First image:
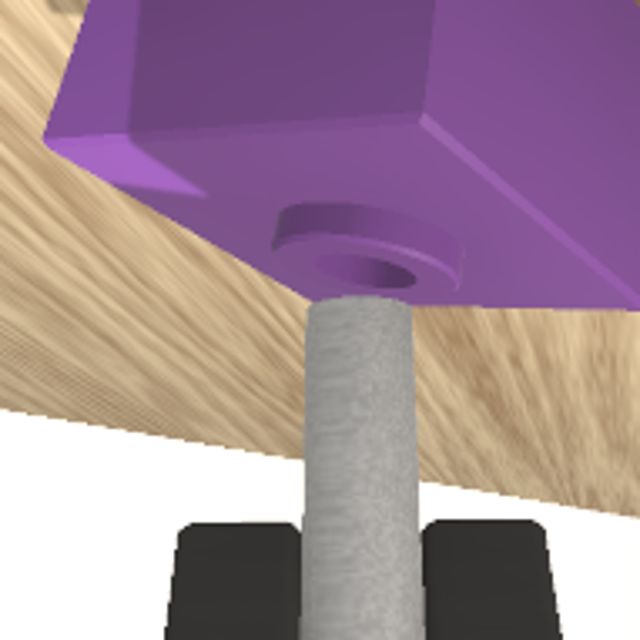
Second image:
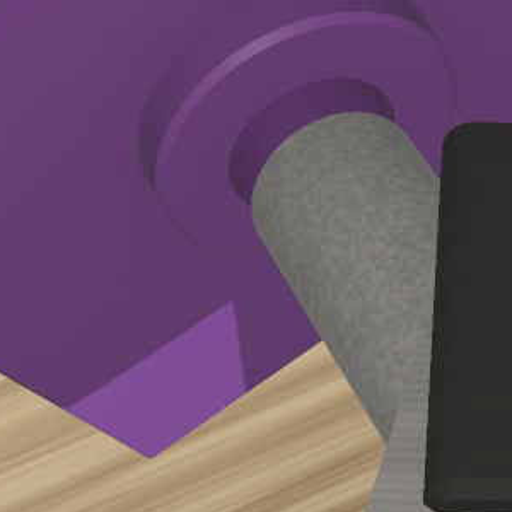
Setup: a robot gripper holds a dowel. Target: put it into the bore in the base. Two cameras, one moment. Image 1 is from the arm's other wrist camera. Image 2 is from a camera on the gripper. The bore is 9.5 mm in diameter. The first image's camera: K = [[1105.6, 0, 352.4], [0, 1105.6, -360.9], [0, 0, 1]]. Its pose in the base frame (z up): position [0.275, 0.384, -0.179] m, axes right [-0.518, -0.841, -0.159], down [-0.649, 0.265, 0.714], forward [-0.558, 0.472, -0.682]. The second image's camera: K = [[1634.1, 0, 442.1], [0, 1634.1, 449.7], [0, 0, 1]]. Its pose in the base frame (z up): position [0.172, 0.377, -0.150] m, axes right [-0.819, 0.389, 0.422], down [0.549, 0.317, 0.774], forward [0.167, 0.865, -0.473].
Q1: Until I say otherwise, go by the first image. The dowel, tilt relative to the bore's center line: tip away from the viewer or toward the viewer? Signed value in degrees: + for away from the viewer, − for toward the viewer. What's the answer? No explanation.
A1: 1
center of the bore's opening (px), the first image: [364, 271]
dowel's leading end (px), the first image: [358, 310]
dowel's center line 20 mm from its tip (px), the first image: [362, 615]
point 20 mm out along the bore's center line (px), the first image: [325, 558]
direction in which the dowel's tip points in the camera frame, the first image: [-0.01, -0.72, 0.70]
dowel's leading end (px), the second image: [335, 188]
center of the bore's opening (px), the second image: [312, 147]
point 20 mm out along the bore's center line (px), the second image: [476, 439]
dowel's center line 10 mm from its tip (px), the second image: [415, 307]
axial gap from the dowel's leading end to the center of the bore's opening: 3.1 mm
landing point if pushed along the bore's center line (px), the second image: [312, 147]
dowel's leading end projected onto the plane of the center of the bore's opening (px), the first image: [364, 271]
